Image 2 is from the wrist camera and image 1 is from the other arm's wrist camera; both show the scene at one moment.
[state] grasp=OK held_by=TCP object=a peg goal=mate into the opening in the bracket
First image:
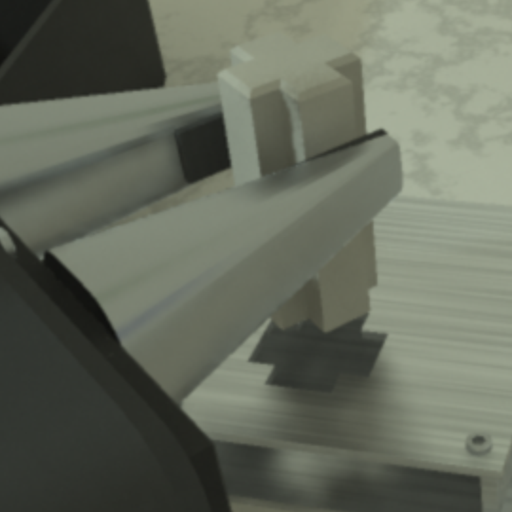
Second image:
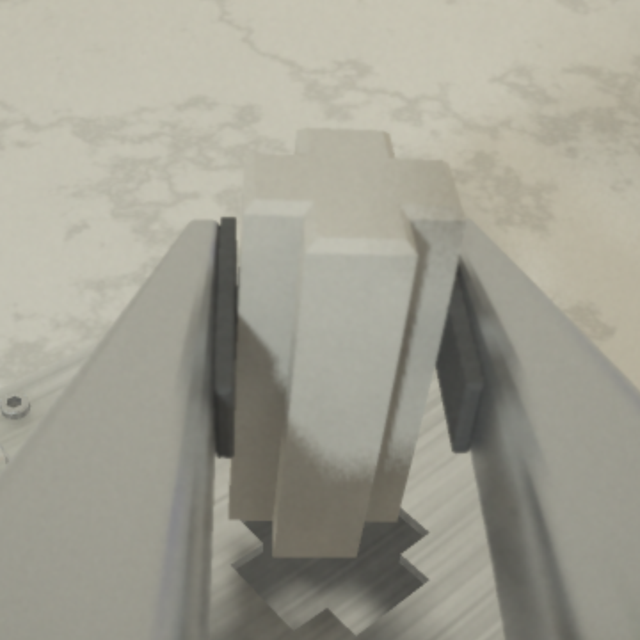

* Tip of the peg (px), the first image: (316, 297)
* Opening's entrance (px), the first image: (318, 347)
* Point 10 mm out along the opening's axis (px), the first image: (311, 308)
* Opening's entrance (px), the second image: (332, 549)
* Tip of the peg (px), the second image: (310, 495)
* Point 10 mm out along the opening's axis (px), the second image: (336, 509)
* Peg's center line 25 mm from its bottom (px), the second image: (328, 366)
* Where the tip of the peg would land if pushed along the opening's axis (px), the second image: (307, 532)
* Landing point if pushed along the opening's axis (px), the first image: (322, 333)
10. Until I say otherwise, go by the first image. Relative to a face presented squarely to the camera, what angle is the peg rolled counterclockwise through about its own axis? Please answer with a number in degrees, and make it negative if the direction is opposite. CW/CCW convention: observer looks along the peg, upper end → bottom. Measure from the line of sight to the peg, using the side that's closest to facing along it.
29
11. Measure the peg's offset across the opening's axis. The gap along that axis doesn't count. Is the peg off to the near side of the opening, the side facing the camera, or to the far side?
far
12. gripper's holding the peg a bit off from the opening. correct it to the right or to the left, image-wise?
to the left
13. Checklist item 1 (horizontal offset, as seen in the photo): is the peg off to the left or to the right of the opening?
Right
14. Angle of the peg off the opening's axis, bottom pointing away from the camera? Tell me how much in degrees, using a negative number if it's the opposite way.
2
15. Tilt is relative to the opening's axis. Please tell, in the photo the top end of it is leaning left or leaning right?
right
